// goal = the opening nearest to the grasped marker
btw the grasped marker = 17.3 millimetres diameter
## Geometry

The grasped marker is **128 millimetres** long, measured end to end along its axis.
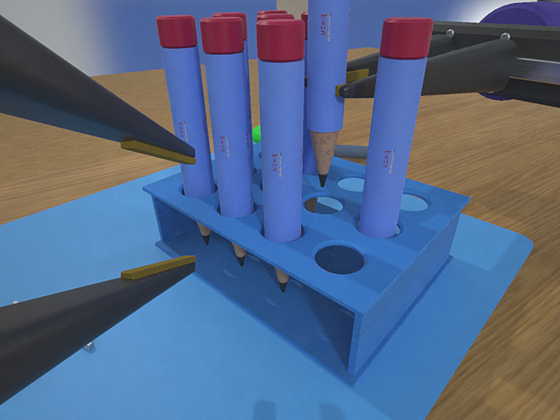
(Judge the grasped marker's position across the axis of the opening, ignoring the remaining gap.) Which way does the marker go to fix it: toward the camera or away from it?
Toward the camera, 4.2 mm.
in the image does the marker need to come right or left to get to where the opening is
right
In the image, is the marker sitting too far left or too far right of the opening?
Left
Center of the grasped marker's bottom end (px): (322, 186)
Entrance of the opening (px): (323, 202)
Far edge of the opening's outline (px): (323, 193)
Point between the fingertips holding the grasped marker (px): (322, 87)
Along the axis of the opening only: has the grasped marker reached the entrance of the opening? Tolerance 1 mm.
No
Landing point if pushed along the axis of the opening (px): (321, 198)
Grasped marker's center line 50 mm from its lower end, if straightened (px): (327, 89)
